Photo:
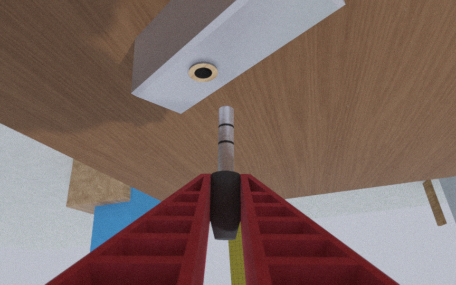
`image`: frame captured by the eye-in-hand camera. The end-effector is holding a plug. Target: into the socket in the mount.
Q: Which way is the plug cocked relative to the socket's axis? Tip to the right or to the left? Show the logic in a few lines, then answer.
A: Tip at (226, 107)
50 mm back along its center line: (225, 228)
If it were straight, that would be at (236, 227)
The difference has a component of 11.1 px to the left
At about 2.79 px/mm, that's 11.1 / 2.79 = 4.0 mm
Its rear end leans asin(4.0 / 50) = 5° that way, so its tip points to the right
Answer: right

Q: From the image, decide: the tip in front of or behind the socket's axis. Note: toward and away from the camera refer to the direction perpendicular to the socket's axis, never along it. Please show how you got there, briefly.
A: Tip at (226, 107), socket at (203, 73)
Gap along the axis ≈ 8.5 mm
Pushed straight in, it lands at (224, 91)
Its miss has a component of 19.6 px away from the viewer
Scale that way ≈ 1.45 px/mm
Offset = 19.6 / 1.45 = 13.5 mm
Answer: behind

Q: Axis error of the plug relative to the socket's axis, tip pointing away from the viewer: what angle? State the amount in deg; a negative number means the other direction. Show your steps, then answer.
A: Tip at (226, 107)
50 mm back along its center line: (225, 228)
If it were straight, that would be at (236, 227)
The difference has a component of 0.5 px away from the viewer
At about 0.46 px/mm, that's 0.5 / 0.46 = 1.1 mm
Its rear end leans asin(1.1 / 50) = 1° that way, so its tip points toward the viewer
Answer: -1

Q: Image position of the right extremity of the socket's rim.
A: (212, 72)

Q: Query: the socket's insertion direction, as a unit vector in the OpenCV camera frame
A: [-0.07, -0.90, 0.42]

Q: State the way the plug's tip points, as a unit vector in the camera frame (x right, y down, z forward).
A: [0.01, -0.92, 0.40]

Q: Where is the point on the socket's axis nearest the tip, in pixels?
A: (204, 90)
